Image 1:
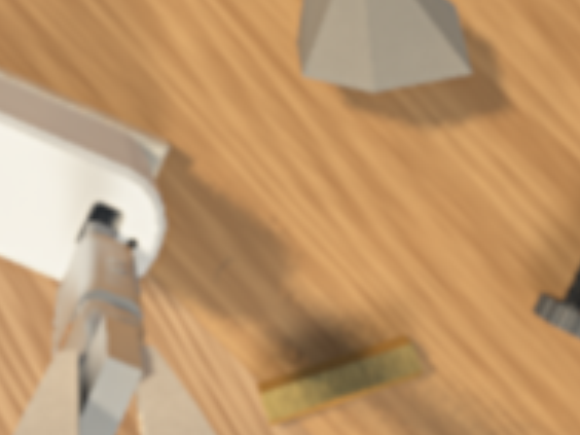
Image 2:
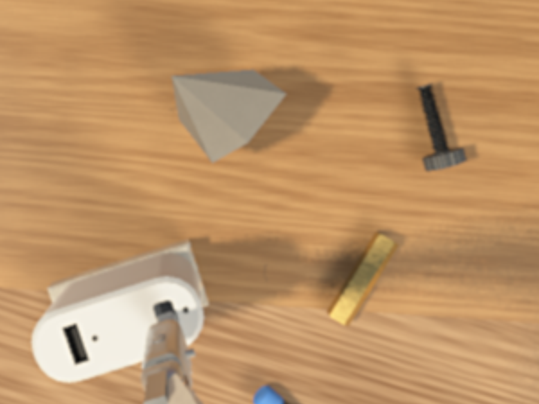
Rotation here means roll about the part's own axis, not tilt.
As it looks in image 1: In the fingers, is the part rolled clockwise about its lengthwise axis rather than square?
yes

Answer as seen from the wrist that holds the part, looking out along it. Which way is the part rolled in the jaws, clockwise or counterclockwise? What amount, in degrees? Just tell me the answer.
clockwise, 27 deg
